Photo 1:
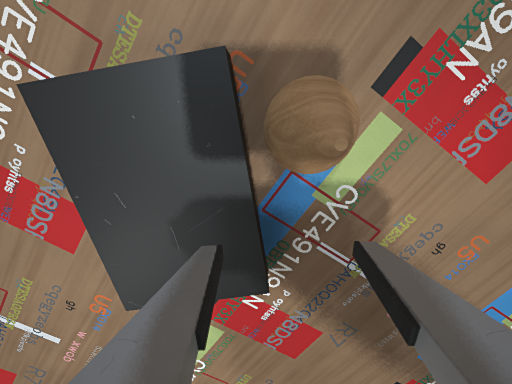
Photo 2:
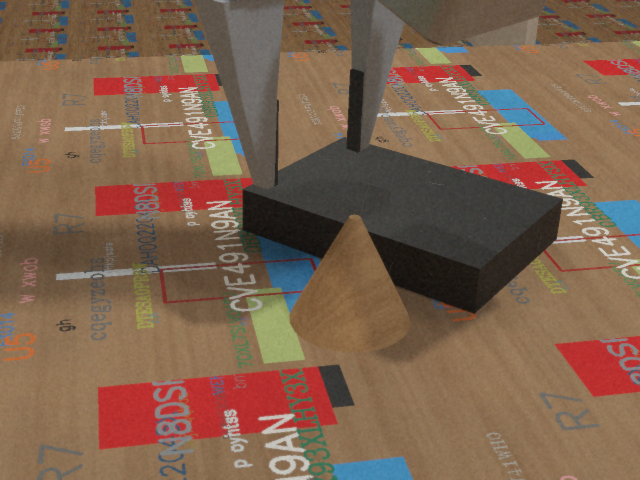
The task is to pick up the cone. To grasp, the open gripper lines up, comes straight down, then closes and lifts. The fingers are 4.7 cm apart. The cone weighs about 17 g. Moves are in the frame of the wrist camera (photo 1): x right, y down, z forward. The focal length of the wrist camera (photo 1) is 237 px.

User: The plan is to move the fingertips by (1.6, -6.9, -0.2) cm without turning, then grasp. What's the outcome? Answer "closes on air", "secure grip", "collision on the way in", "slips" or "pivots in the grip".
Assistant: closes on air

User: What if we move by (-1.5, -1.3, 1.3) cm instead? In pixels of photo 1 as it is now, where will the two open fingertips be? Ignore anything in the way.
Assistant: (191, 211) and (303, 208)

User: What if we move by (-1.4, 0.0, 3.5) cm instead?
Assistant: (205, 234) and (297, 231)

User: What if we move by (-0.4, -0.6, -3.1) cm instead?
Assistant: (186, 260) and (387, 255)

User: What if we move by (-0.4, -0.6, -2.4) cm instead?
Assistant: (194, 249) and (374, 245)

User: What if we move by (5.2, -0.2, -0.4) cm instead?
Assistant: (371, 249) and (508, 245)

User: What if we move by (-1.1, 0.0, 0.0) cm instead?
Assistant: (193, 251) and (322, 247)
